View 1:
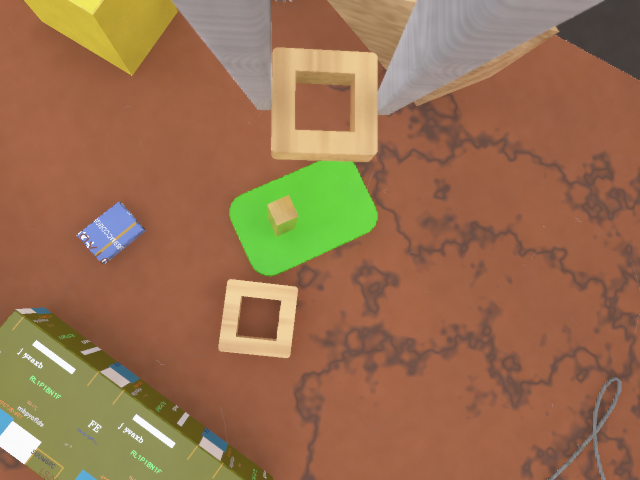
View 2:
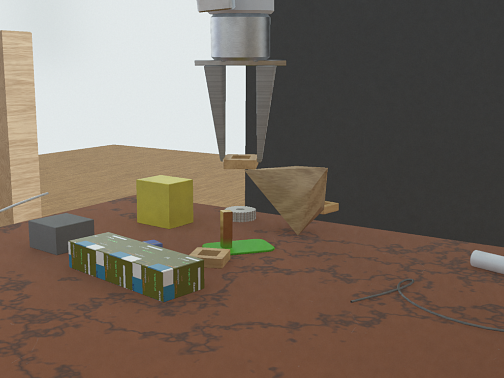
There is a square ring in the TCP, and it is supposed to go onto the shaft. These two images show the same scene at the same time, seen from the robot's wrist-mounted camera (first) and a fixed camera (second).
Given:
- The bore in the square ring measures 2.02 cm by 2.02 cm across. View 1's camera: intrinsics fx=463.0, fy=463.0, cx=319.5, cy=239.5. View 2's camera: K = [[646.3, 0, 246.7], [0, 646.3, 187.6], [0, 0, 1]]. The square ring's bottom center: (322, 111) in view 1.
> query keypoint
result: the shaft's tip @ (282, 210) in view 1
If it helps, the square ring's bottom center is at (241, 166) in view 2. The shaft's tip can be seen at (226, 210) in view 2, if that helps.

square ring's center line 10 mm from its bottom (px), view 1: (325, 101)
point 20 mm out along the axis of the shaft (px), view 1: (283, 201)
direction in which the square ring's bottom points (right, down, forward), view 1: [-0.09, 0.07, 0.99]
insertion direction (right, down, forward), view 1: [-0.10, 0.12, 0.99]
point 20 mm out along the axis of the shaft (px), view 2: (226, 192)
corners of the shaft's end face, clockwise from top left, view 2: (220, 210), (229, 209), (232, 211), (223, 212)
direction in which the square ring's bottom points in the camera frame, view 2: [0.00, 0.97, 0.23]
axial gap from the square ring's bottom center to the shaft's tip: 44.9 mm
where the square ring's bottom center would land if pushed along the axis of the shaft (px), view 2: (240, 205)
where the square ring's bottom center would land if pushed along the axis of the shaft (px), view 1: (311, 150)

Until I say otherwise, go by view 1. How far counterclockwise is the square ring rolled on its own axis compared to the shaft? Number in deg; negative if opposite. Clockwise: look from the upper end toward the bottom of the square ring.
-25

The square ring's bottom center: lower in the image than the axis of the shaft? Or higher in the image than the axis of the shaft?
higher

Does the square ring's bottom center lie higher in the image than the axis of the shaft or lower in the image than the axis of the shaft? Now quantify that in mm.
27.7 mm higher

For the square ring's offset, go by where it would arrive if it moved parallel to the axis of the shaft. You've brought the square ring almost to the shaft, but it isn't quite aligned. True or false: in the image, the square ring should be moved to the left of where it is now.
True

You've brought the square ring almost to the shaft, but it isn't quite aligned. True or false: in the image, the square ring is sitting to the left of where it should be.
False

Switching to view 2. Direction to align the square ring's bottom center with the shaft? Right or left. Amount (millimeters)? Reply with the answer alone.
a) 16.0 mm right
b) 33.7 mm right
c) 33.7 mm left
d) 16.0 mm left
d

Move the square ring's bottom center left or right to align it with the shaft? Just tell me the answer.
left

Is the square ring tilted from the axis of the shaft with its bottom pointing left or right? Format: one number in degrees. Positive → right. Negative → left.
+1
